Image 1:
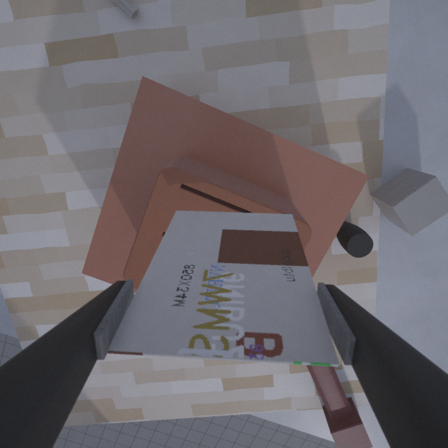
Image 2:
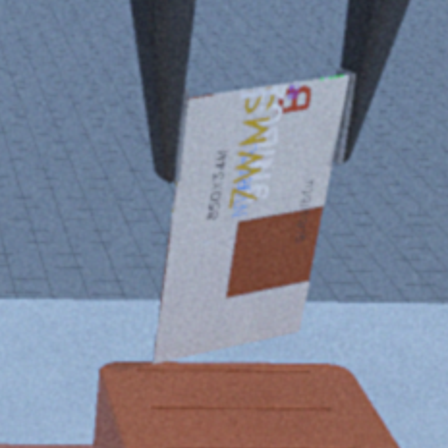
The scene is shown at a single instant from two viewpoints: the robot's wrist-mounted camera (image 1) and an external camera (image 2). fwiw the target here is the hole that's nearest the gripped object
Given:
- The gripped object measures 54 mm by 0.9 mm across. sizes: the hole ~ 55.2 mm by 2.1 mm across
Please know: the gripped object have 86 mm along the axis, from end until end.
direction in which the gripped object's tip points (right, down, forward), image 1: [0.07, -0.43, 0.90]
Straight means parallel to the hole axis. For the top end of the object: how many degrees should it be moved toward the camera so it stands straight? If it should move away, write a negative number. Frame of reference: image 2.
-7°
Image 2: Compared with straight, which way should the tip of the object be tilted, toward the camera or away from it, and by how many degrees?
Toward the camera, 7°
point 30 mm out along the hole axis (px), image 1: (234, 226)
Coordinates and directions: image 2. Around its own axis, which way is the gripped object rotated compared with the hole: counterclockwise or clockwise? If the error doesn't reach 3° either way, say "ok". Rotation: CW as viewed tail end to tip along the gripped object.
counterclockwise
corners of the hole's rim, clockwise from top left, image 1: (182, 183), (285, 226), (283, 229), (180, 187)
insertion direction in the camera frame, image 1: [0.02, -0.32, 0.95]
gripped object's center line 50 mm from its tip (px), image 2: (251, 202)
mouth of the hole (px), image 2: (223, 370)
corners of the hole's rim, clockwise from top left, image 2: (137, 367), (307, 369), (309, 372), (138, 370)
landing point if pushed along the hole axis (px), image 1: (233, 208)
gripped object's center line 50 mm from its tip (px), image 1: (228, 272)
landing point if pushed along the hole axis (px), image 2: (224, 370)
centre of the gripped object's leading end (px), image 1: (233, 213)
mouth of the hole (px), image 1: (233, 207)
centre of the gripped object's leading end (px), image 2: (227, 347)
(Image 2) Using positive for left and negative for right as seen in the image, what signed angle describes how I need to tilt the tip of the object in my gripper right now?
-2°
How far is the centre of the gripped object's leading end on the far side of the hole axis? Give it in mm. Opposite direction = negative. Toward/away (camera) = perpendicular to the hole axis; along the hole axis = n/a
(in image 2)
-0.5
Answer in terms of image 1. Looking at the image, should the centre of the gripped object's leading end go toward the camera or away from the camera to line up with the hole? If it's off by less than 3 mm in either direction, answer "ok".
ok
